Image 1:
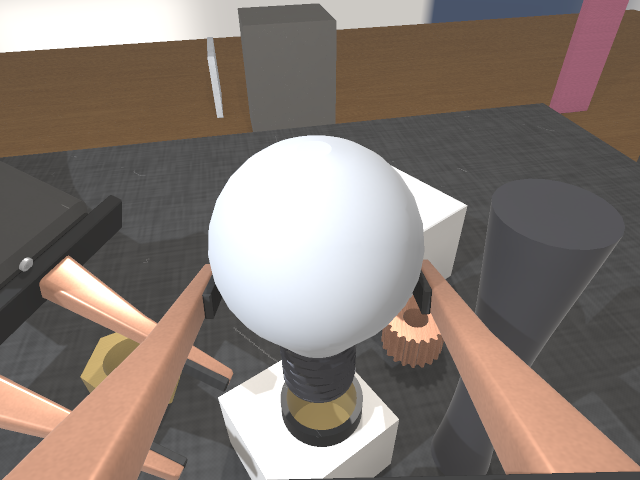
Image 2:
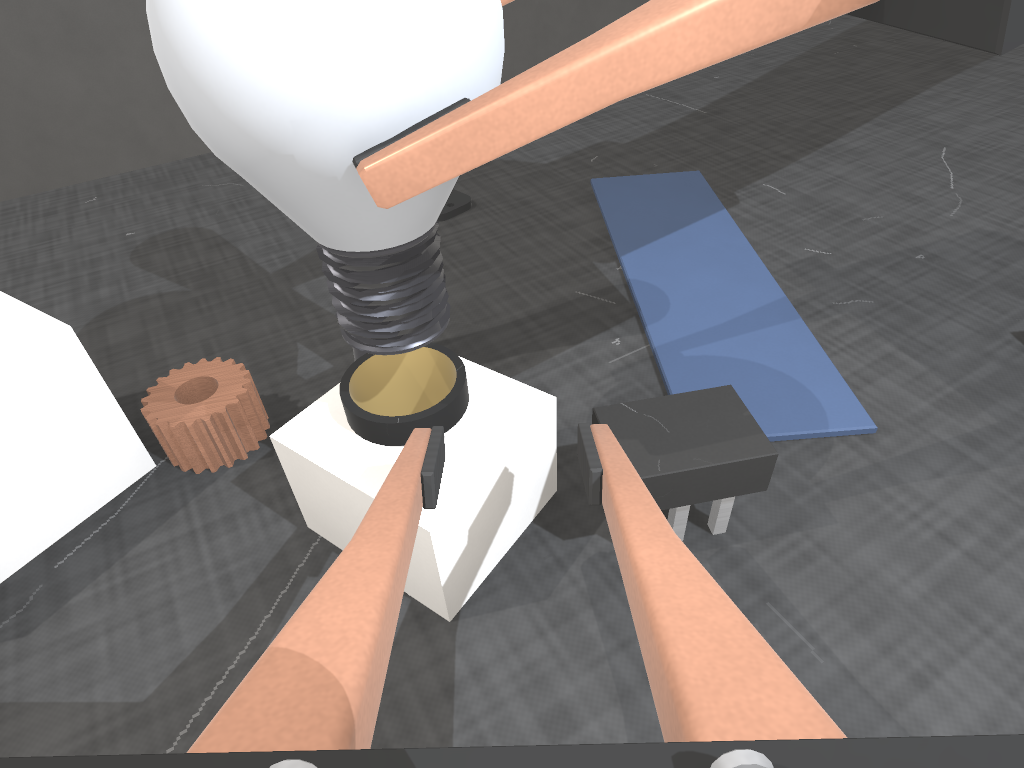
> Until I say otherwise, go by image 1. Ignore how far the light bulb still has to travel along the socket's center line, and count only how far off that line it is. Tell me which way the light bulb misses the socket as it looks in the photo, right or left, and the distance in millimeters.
Left, 1 millimeter
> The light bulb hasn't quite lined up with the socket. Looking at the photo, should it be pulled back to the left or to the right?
It should be pulled back to the right.
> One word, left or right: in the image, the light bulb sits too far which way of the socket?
left
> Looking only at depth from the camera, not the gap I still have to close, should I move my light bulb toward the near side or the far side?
Toward the far side.
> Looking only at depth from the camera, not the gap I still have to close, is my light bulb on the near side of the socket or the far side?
It's on the near side.
